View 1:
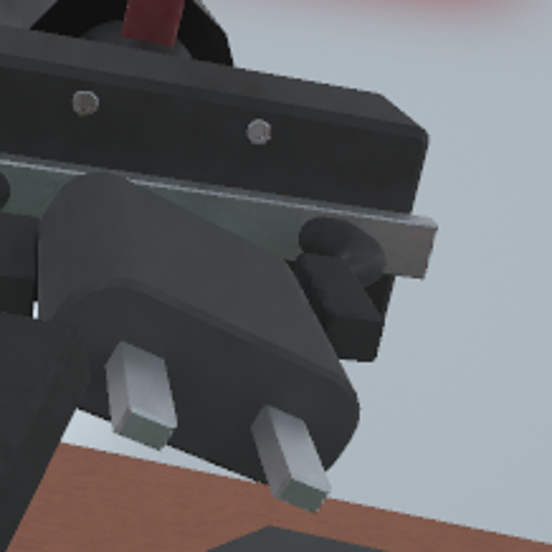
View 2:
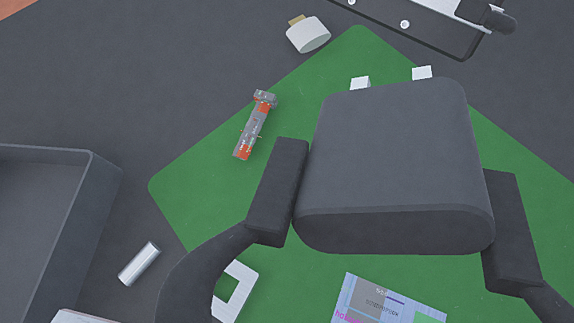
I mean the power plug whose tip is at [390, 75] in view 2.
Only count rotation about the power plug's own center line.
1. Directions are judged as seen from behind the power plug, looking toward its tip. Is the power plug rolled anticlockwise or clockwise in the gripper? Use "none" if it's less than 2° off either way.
anticlockwise

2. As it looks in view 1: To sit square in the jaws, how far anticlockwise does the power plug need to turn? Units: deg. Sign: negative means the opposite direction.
20

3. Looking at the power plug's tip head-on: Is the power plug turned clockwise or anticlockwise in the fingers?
clockwise

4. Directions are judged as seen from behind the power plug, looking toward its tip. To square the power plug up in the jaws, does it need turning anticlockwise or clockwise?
clockwise

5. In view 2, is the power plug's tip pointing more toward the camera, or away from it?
away
